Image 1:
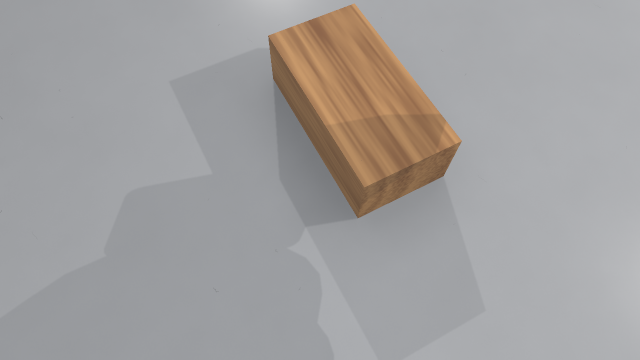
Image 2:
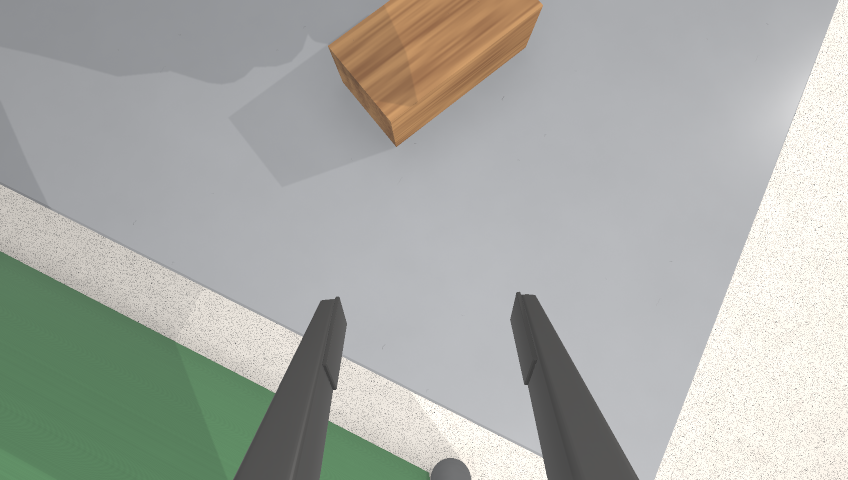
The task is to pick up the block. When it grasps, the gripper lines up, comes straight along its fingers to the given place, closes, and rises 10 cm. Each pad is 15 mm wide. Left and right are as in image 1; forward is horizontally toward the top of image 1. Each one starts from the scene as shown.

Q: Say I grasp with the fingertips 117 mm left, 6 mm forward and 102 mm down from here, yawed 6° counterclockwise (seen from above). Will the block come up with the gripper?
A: No

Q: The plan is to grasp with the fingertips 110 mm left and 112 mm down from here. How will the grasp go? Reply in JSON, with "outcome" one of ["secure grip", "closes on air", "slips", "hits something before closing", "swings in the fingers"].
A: {"outcome": "slips"}

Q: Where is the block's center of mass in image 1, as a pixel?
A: (356, 106)

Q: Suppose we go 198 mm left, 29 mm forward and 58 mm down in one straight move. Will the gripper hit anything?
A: No
